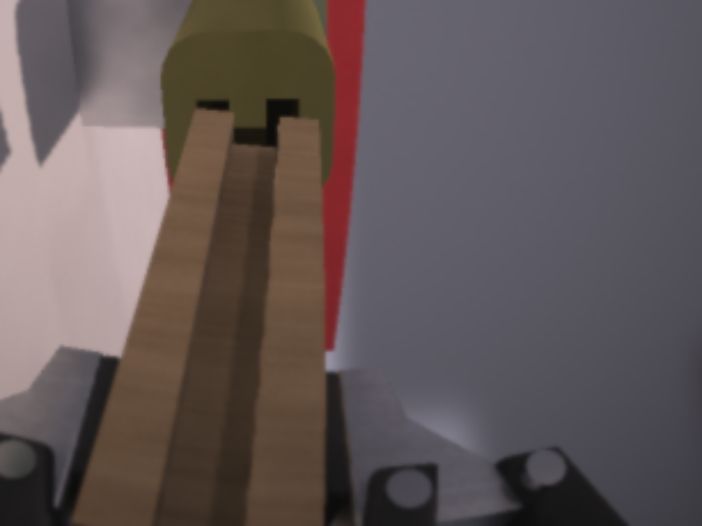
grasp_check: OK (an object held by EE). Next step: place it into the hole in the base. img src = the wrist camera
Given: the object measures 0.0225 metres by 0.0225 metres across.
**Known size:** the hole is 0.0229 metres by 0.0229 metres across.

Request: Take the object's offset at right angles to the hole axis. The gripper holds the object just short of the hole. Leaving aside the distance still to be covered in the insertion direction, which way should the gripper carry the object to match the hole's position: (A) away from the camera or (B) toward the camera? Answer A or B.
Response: A

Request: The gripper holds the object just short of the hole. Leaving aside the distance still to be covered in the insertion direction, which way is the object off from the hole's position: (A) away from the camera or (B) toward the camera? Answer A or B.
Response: B

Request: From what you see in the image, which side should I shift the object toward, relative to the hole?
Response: The left

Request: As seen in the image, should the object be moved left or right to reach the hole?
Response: Left

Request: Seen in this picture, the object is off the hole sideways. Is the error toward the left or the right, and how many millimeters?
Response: Toward the right, 1.1 mm

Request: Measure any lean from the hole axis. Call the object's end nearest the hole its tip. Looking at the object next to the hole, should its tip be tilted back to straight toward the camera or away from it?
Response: Its tip should be tilted back away from the camera.

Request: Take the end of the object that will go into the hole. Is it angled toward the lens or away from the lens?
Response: Toward the lens

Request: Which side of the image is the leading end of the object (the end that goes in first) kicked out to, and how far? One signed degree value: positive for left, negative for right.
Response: -3°

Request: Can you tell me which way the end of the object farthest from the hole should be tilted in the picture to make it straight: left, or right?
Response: Right

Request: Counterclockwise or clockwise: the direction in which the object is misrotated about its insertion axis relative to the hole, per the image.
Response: clockwise

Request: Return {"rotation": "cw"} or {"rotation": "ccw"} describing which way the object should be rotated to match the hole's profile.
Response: {"rotation": "ccw"}
